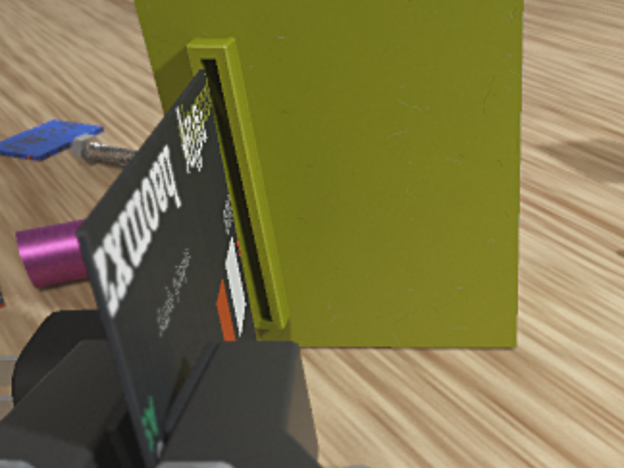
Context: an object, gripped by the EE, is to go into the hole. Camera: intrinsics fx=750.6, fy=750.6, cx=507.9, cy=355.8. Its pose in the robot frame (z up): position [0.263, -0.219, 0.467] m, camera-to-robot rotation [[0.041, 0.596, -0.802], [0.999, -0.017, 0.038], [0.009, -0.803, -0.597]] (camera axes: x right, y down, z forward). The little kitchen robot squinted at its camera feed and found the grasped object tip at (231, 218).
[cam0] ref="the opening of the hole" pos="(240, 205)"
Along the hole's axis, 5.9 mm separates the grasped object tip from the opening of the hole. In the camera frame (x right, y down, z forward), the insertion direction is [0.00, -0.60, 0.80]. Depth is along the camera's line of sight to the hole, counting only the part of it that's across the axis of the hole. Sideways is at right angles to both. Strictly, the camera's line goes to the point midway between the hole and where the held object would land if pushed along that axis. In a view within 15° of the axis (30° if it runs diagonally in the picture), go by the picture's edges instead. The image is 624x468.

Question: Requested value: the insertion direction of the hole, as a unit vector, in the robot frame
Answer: [-1.00, 0.04, 0.00]

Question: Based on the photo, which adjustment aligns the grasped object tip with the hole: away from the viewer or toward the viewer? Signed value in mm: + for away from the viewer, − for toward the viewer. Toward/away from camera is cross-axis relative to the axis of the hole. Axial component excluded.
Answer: 0.0

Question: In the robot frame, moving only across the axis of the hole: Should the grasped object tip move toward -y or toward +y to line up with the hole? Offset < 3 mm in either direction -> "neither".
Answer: neither

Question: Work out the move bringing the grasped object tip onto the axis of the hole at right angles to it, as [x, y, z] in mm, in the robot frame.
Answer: [0.0, 0.0, 0.0]

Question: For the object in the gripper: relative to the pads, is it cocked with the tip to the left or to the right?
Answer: left

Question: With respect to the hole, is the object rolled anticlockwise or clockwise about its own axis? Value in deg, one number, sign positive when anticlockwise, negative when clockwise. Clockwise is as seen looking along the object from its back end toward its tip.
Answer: 0.0

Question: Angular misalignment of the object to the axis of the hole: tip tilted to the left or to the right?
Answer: left

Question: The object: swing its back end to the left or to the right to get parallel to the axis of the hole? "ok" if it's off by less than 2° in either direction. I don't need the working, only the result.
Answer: left

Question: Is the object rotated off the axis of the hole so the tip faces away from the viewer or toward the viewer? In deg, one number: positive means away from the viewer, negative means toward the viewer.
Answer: 14.5

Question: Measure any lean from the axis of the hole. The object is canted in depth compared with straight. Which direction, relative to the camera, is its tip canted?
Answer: Away from the camera
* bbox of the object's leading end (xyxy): [201, 77, 256, 336]
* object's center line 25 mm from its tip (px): (219, 266)
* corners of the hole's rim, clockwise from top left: (199, 58), (215, 58), (272, 322), (259, 321)
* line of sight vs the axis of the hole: 31.4°
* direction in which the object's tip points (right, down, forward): [-0.24, -0.47, 0.85]
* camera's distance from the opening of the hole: 16.1 cm
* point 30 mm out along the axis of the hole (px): (188, 283)
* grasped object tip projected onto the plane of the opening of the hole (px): (240, 204)
